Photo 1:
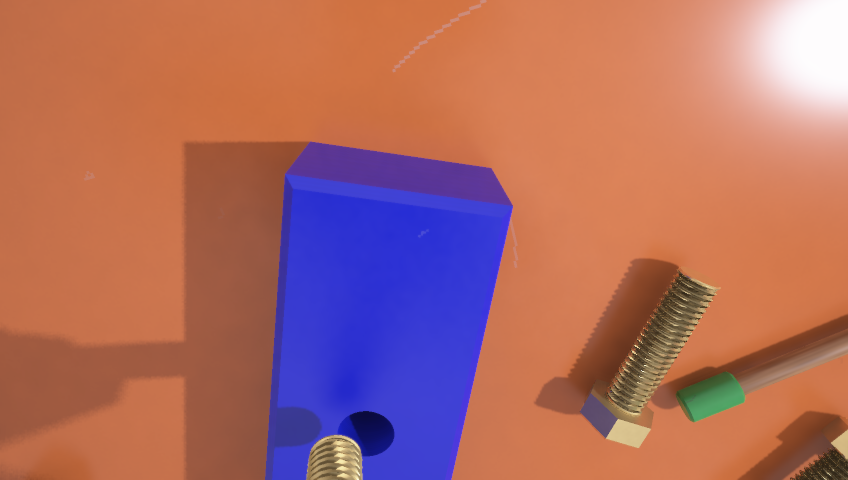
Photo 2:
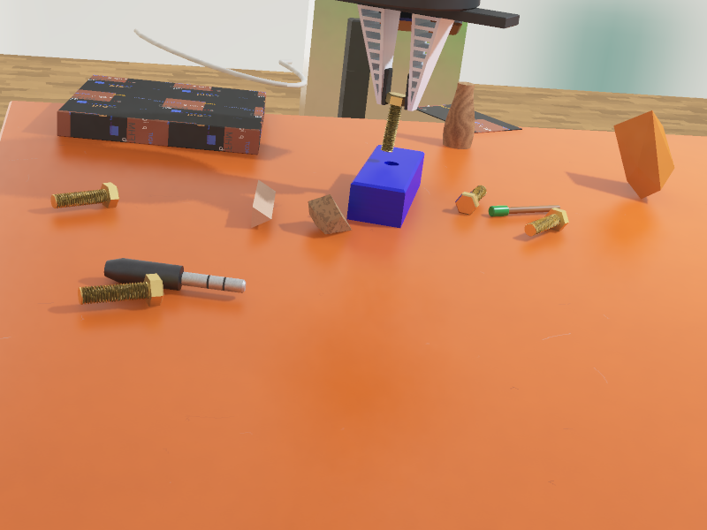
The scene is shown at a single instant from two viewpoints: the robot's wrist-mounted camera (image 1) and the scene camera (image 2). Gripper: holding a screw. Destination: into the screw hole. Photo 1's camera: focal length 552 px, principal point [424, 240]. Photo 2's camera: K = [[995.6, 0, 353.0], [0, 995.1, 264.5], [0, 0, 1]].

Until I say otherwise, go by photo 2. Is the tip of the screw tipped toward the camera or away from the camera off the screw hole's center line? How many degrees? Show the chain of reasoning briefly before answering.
If it were straight, the screw would be seen about 75° from end-on
It's seen about 78° from end-on
Its tail end leans 78 - 75 = 3° away from the camera, so its tip points toward the camera
So: 3 degrees toward
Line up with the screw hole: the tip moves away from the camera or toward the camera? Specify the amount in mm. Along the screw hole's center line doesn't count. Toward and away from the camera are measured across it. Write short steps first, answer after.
Photo 2: tip at [386, 150], screw hole at [391, 163]
Photo 1: tip at [335, 454], screw hole at [366, 434]
Let g be the gap along the axis, d the offset away from photo 2's camera, and s the offset to the right in photo 2
s ≈ -4.1 mm
In photo 2 it looks 7.4 mm out along the axis: 0.96 g + 0.27 d = 7.4
In photo 1 it looks 3.2 mm out along the axis: 0.66 g - 0.75 d - 0.06 s = 3.2
Solving: g = 7.1 mm, d = 2.3 mm
So: 2.3 mm toward
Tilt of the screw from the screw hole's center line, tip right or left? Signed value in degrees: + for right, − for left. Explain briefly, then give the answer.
Tip at [386, 150]
30 mm back along its center line: [396, 103]
If it were straight, that would be at [392, 103]
The difference has a component of 4.1 px right
At about 1.64 px/mm, that's 4.1 / 1.64 = 2.5 mm
Its tail end leans asin(2.5 / 30) = 5° that way, so its tip points left
So: -5
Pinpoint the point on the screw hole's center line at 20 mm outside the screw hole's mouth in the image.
[395, 132]
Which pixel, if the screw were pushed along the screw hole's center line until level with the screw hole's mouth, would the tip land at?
[385, 161]
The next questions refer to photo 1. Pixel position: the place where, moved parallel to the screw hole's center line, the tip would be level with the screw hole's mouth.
[340, 422]
